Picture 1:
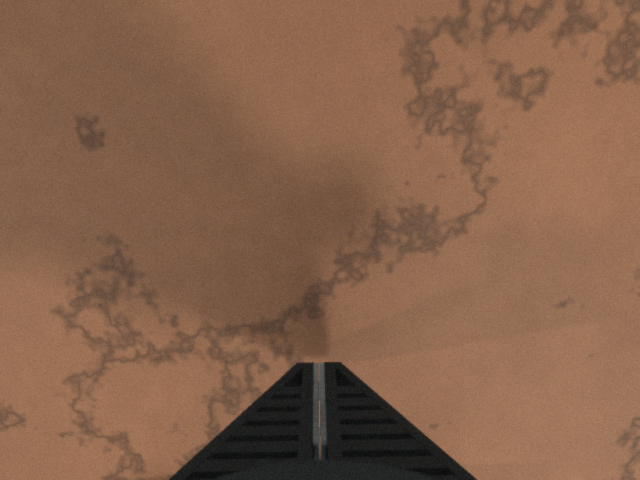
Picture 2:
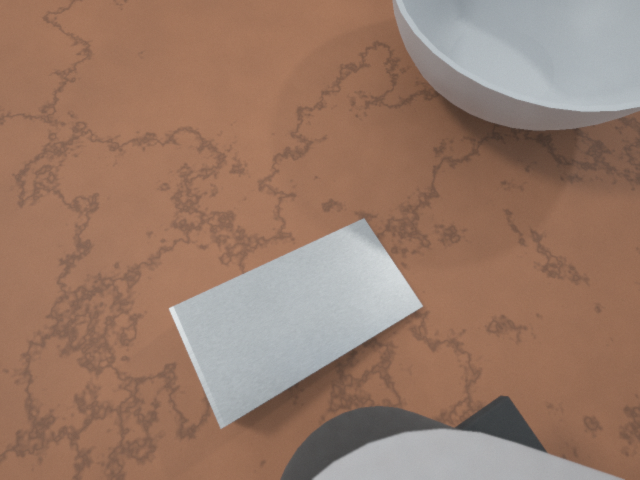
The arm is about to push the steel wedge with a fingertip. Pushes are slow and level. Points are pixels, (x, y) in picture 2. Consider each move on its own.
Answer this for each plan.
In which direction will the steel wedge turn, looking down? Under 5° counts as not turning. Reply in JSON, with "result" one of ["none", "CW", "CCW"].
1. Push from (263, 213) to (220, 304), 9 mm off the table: {"result": "CCW"}
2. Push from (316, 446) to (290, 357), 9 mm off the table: {"result": "none"}
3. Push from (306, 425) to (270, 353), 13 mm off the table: {"result": "CW"}
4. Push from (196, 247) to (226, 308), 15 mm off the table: {"result": "CCW"}
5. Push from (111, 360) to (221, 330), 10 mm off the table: {"result": "none"}
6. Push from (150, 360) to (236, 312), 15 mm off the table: {"result": "CW"}
